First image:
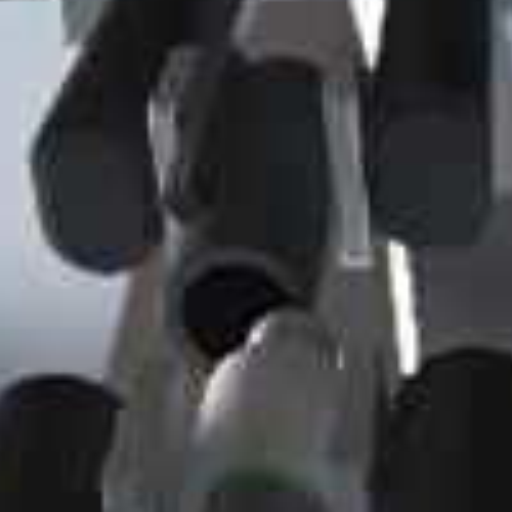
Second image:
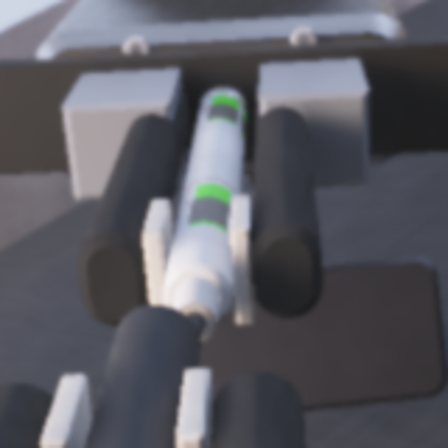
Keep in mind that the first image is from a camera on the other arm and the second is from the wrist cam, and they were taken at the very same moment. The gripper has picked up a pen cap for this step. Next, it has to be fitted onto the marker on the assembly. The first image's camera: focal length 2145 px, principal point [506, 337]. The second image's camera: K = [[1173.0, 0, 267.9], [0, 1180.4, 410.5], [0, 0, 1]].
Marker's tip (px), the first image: [298, 313]
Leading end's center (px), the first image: [236, 314]
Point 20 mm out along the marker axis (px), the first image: [319, 198]
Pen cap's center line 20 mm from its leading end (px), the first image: [264, 199]
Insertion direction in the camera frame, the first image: [0.01, 0.44, -0.90]
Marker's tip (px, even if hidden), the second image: [192, 339]
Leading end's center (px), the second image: [158, 342]
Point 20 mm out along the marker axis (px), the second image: [181, 419]
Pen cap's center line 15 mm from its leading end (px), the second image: [146, 400]
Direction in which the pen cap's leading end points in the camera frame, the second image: [0.00, -0.47, 0.88]
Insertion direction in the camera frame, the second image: [0.00, -0.47, 0.88]
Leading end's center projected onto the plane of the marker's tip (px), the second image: [158, 341]
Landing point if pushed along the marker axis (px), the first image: [236, 315]
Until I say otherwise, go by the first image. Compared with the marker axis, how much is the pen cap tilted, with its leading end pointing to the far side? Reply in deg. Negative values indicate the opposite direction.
0
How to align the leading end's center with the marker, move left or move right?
Right
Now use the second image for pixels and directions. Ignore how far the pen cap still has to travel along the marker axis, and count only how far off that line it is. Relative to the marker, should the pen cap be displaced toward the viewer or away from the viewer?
Toward the viewer
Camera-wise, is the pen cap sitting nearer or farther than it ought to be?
farther
